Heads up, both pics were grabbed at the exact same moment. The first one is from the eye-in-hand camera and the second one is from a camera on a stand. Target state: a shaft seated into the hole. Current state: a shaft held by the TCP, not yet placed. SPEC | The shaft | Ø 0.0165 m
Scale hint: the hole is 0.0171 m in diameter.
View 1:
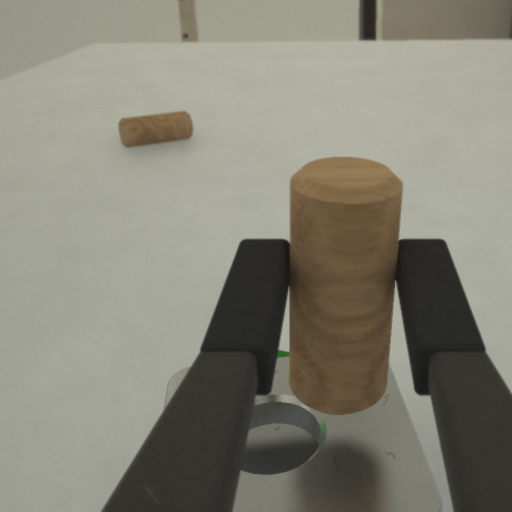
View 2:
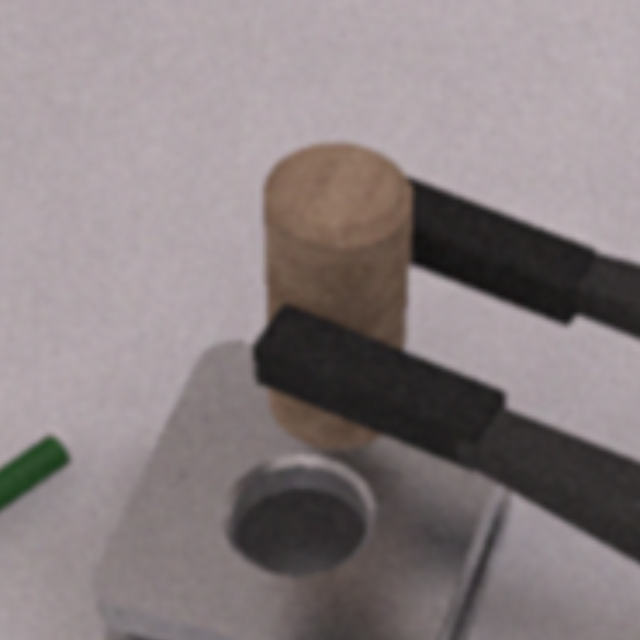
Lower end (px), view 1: [337, 387]
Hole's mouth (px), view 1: [271, 431]
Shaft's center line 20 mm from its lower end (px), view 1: [342, 284]
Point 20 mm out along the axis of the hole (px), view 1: [266, 332]
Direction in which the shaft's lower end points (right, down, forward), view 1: [-0.04, 0.93, 0.37]
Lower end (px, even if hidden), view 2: [336, 406]
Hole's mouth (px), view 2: [299, 514]
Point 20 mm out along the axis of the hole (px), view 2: [292, 416]
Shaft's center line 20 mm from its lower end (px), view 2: [337, 298]
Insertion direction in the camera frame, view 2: [-0.11, 0.58, 0.81]
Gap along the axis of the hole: 0.0086 m
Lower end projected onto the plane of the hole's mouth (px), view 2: [337, 448]
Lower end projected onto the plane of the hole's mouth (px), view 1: [337, 427]
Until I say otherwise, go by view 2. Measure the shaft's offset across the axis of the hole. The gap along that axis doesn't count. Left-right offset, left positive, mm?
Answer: -5.2 mm
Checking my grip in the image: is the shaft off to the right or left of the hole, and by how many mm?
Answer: Right, 5.2 mm
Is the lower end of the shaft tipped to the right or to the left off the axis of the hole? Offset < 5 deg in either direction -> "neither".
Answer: neither
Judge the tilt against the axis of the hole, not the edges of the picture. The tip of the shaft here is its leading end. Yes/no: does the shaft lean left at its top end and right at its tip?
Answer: no
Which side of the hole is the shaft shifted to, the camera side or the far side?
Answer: The far side, 10.2 mm.
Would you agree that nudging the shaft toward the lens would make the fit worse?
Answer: No
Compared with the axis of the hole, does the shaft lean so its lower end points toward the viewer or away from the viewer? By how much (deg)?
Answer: 1 deg toward
